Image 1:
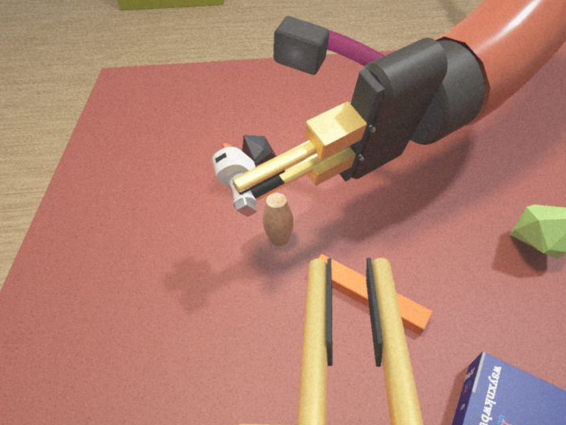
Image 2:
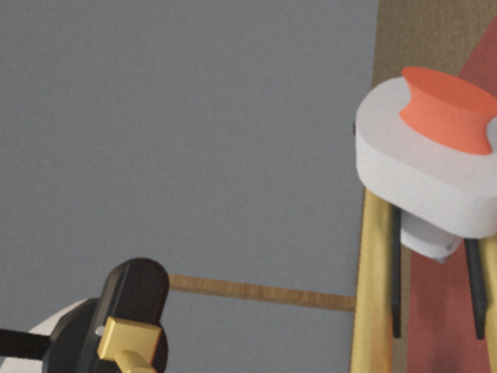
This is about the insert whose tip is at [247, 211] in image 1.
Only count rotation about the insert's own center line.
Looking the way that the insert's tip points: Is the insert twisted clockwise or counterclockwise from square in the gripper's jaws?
Clockwise
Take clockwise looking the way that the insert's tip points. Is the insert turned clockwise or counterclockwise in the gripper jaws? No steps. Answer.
Clockwise
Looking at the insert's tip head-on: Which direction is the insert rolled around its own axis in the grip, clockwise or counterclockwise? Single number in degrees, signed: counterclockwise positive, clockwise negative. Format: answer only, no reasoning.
+29.4
